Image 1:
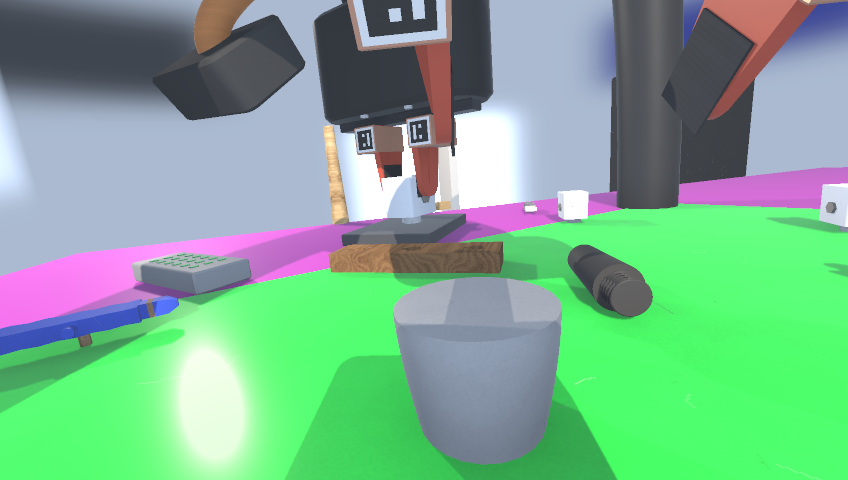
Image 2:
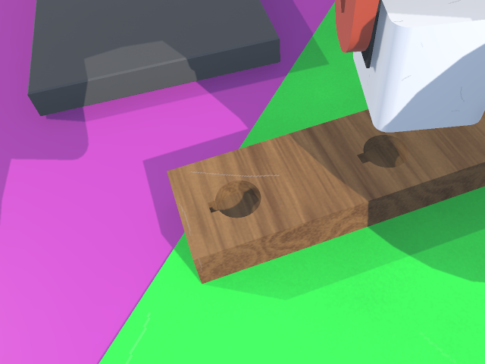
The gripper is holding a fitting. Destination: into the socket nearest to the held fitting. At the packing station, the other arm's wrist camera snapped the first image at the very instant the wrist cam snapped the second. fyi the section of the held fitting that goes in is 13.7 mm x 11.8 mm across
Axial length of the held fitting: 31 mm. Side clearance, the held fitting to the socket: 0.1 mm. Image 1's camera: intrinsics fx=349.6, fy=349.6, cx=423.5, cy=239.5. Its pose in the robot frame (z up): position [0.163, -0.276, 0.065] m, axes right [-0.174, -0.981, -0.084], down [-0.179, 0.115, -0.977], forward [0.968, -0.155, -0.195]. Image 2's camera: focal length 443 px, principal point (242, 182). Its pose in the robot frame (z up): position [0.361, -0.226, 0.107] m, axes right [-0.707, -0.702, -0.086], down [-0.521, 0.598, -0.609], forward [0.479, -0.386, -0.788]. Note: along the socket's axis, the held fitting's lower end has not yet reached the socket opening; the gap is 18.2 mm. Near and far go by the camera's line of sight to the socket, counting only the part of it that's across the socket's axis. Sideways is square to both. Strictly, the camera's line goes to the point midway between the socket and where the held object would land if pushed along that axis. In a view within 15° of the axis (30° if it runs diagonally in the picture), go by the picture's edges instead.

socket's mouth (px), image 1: (413, 248)
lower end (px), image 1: (412, 222)
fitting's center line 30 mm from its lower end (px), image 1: (408, 177)
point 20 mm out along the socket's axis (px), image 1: (410, 219)
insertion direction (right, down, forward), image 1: [0.08, 0.98, 0.20]
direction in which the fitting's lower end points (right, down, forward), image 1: [0.10, 0.98, 0.18]
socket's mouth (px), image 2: (385, 150)
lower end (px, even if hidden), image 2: (407, 100)
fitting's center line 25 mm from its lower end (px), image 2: (431, 5)
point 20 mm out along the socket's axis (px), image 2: (400, 95)
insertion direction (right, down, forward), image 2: [0.09, 0.61, 0.79]
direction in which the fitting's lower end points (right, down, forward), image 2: [0.10, 0.61, 0.79]
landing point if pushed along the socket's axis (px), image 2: (393, 151)
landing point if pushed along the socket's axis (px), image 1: (415, 248)

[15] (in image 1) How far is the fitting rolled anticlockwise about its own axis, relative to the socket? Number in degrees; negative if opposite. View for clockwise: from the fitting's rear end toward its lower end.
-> -16.8

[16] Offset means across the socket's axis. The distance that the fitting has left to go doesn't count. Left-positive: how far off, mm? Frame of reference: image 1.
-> -1 mm

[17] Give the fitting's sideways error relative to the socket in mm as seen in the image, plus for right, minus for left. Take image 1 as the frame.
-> +1 mm

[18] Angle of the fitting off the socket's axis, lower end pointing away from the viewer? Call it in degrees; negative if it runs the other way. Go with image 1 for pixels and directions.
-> -0.8

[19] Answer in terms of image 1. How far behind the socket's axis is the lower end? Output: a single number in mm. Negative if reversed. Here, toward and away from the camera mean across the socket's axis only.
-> -1

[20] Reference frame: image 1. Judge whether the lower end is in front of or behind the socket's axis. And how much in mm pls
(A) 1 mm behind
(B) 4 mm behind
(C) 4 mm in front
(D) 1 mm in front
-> D
